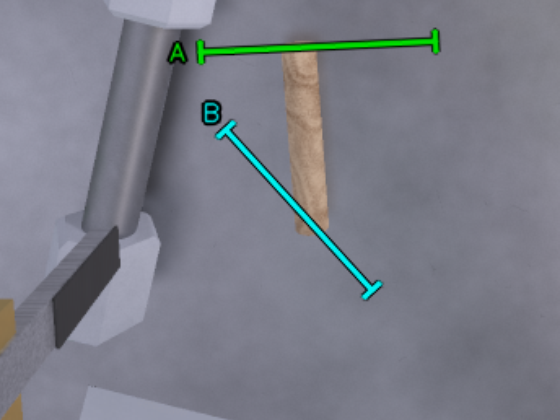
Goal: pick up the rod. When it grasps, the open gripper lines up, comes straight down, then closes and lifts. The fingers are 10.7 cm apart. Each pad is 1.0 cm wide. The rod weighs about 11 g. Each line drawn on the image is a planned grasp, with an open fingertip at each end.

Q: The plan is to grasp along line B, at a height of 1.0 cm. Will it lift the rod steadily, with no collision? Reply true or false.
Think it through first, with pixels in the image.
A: Open fingertips: (225, 129) and (371, 290)
Way in: clear.
The fingers overlap it by 0.6 cm from their tips.
They meet a corner or a slope.
That's too steep for friction to hold.
Answer: false
